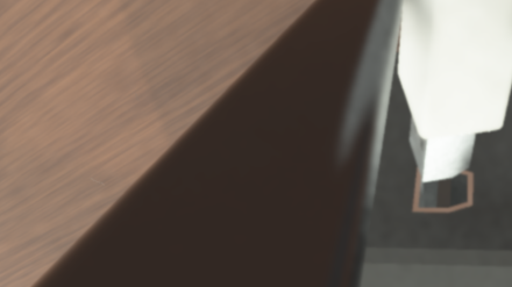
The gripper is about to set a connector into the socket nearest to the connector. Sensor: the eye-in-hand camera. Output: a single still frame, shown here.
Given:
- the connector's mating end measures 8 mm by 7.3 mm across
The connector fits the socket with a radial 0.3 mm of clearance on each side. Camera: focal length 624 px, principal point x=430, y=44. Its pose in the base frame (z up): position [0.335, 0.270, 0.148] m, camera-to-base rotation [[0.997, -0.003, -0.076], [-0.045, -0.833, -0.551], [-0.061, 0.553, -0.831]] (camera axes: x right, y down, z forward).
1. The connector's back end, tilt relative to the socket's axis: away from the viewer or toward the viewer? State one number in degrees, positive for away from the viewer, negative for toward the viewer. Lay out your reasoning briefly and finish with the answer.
If it were straight, the connector would be seen about 46° from end-on
It's seen about 41° from end-on
Its back end leans 46 - 41 = 5° toward the viewer, so its tip points away from the viewer
So: -5
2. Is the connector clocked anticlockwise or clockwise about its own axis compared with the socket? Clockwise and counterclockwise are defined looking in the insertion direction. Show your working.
Across its tip, its midline runs from x=415, y=161 to x=462, y=154
Matched to the socket, that would run from x=415, y=155 to x=464, y=160
So it's rolled about 19° anticlockwise
So: Anticlockwise
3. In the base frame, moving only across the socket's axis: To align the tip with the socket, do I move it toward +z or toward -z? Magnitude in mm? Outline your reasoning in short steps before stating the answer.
Move to the right ≈ 0.4 mm, along [1.00, 0.00, -0.08]
Move away from the viewer ≈ 5.5 mm, along [-0.08, 0.00, -1.00]
z: 0.4 × -0.08 + 5.5 × -1.0 = -5.5 mm
So: -z, 5.5 mm
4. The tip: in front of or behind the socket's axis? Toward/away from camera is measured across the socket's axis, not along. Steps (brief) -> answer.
Tip at x=439, y=157, socket at x=443, y=188
Gap along the axis ≈ 12.3 mm
Pushed straight in, it lands at x=442, y=214
Its miss has a component of 25.8 px toward the viewer
Scale that way ≈ 4.66 px/mm
Offset = 25.8 / 4.66 = 5.5 mm
So: In front
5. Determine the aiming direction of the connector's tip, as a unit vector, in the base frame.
[-0.13, -0.99, -0.09]
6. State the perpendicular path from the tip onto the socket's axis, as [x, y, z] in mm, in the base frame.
[0.0, 0.0, -5.6]
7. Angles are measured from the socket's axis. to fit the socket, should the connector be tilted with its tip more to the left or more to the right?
right
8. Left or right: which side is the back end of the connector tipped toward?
Right
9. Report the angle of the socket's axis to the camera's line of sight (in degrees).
43°
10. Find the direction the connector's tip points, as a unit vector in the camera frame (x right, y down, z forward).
[-0.08, 0.78, 0.63]
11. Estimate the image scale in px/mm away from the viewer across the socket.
4.5
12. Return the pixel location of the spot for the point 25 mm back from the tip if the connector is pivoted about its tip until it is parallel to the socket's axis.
x=432, y=13
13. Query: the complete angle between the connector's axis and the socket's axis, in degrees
9°
